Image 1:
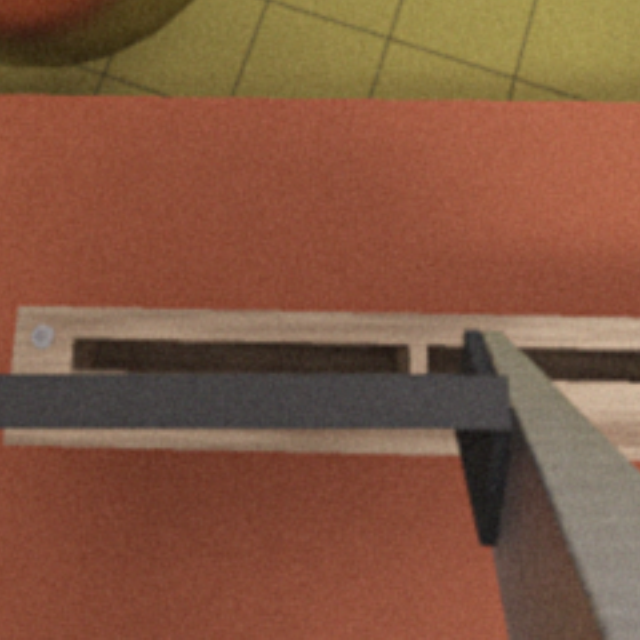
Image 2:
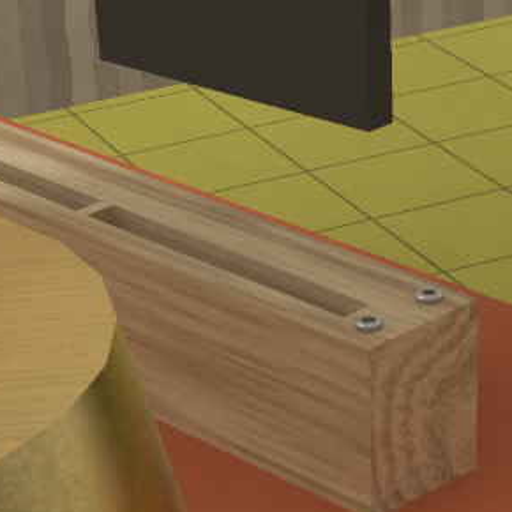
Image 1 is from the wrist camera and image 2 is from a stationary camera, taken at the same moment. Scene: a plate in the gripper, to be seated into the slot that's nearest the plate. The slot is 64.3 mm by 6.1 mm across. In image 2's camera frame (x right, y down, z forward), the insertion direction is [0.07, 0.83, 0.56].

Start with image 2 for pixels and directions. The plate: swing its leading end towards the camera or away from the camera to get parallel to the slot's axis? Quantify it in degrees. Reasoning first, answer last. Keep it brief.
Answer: If it were straight, the plate would be seen about 71° from end-on
It's seen about 72° from end-on
Its rear end leans 72 - 71 = 1° away from the camera, so its leading end points towards the camera
Answer: 1 degree away
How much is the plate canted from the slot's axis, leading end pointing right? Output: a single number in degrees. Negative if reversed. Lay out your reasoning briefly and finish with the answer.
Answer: Leading end at x=238, y=90
10 mm back along its center line: x=235, y=28
If it were straight, that would be at x=235, y=29
The difference has a component of 0.5 px left
At about 6.27 px/mm, that's 0.5 / 6.27 = 0.1 mm
Its rear end leans asin(0.1 / 10) = 1° that way, so its leading end points right
Answer: +1
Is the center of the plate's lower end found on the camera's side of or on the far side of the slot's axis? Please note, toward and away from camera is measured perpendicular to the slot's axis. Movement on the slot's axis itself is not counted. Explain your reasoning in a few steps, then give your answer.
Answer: Leading end at x=238, y=90, slot at x=221, y=257
Gap along the axis ≈ 27.3 mm
Pushed straight in, it lands at x=246, y=247
Its miss has a component of 8.6 px away from the camera
Scale that way ≈ 2.38 px/mm
Offset = 8.6 / 2.38 = 3.6 mm
Answer: Far side
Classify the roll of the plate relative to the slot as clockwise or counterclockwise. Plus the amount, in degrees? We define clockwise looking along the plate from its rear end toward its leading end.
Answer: 1 degree counterclockwise
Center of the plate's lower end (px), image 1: x=229, y=391
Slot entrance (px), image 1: x=240, y=357
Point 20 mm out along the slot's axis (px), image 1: x=234, y=354
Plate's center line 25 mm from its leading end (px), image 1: x=222, y=394
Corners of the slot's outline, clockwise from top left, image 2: x=86, y=215, x=113, y=204, x=370, y=304, x=342, y=317
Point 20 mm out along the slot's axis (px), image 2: x=214, y=143
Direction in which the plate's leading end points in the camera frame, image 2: [0.08, 0.84, 0.53]
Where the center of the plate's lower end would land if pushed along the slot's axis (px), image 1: x=238, y=389
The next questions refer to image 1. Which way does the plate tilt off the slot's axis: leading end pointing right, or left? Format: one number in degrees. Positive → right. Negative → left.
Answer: -1
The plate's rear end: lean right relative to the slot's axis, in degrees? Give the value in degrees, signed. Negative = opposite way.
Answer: +1
